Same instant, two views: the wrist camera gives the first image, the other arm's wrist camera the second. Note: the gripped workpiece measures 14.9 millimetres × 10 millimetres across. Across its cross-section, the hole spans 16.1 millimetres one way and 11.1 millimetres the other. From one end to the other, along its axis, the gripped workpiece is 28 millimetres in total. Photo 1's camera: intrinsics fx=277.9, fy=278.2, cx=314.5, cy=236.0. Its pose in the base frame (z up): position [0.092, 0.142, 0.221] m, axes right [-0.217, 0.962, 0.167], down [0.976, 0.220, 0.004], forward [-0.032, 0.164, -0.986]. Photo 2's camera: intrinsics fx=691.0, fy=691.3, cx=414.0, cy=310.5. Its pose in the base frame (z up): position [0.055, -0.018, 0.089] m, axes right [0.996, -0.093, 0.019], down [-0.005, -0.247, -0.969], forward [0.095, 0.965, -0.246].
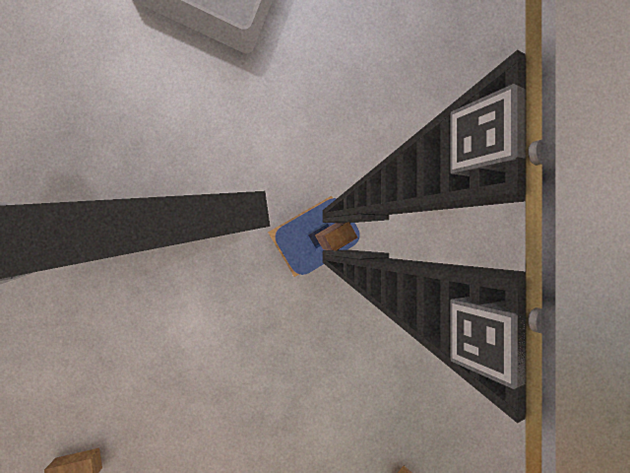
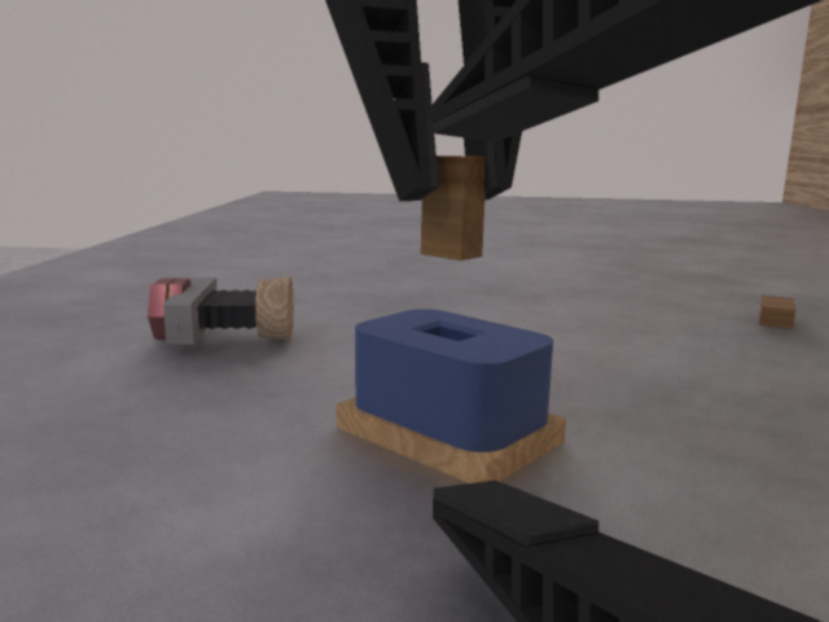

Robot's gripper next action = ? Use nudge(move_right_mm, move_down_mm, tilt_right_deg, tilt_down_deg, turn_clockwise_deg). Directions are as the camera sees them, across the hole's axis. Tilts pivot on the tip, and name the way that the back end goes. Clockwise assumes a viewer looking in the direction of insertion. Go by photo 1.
nudge(0.0, 0.0, 0, 0, 0)
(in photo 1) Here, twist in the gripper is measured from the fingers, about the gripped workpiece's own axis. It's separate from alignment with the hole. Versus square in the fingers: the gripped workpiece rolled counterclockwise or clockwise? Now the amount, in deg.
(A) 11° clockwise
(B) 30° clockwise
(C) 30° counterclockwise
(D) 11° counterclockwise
C
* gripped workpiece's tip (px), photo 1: (329, 236)
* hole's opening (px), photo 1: (322, 236)
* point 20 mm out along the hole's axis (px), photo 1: (328, 236)
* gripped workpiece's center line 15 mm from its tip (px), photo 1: (335, 236)
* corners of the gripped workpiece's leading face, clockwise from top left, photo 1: (314, 235), (335, 223), (343, 237), (322, 249)
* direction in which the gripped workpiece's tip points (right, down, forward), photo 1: [-0.17, -0.01, 0.98]
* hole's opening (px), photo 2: (448, 330)
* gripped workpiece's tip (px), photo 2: (451, 255)
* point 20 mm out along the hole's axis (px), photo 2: (450, 264)
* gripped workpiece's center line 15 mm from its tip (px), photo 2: (453, 203)
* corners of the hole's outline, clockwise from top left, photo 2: (416, 328), (439, 322), (481, 332), (458, 339)
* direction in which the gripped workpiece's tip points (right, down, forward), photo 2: [-0.02, 0.97, 0.24]
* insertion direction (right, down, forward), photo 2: [-0.02, 0.97, 0.25]
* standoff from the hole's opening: 22.5 mm
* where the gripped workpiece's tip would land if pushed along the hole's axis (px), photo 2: (448, 330)
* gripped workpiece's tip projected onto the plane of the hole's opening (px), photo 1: (322, 236)
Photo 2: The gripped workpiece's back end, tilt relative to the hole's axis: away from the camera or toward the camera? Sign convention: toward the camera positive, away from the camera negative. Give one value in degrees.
0
